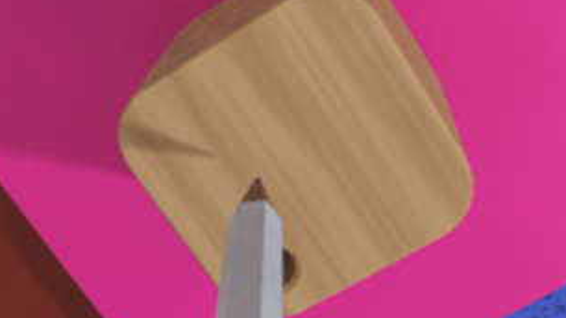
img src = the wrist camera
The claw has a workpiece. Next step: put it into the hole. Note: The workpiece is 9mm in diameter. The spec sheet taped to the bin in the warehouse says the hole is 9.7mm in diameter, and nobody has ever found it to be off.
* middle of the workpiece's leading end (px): (257, 179)
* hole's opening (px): (270, 270)
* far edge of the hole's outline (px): (266, 291)
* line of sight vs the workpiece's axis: 21.5 deg
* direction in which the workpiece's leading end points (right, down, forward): [0.03, -0.37, 0.93]
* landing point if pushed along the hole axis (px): (260, 166)
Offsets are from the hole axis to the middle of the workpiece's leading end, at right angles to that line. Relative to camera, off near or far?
Near
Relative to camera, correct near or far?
Far
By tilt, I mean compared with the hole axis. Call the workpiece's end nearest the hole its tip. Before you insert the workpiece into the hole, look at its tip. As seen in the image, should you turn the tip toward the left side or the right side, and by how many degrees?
The right side, 3.3 degrees
